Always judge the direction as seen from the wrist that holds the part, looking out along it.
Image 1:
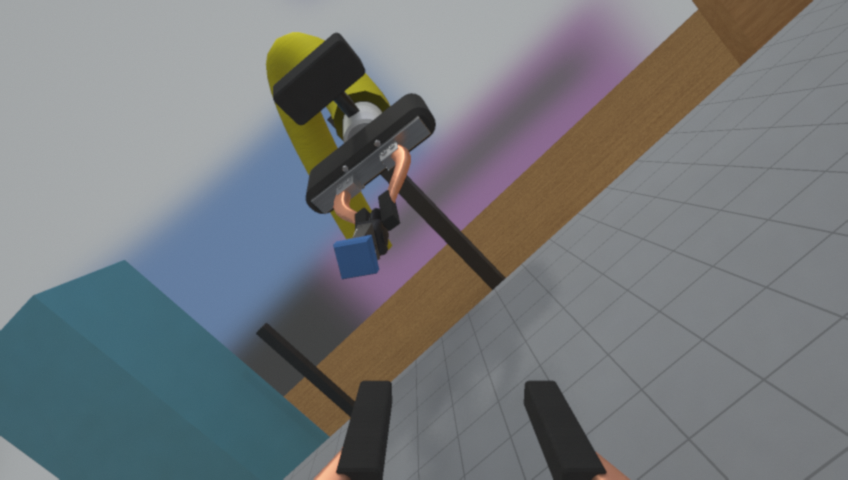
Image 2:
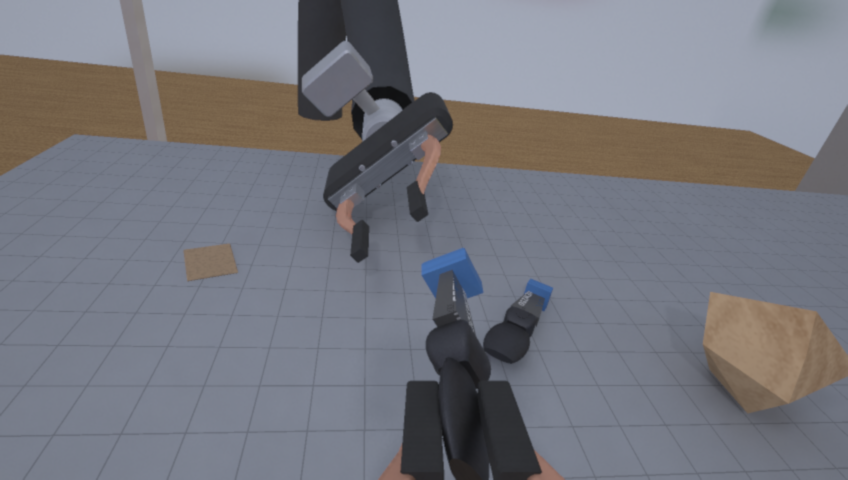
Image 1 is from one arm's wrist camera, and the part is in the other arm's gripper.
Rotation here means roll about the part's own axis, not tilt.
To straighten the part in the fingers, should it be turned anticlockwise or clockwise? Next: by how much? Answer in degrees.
clockwise, 25°
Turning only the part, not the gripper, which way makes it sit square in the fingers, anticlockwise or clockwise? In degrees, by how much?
clockwise, 25°
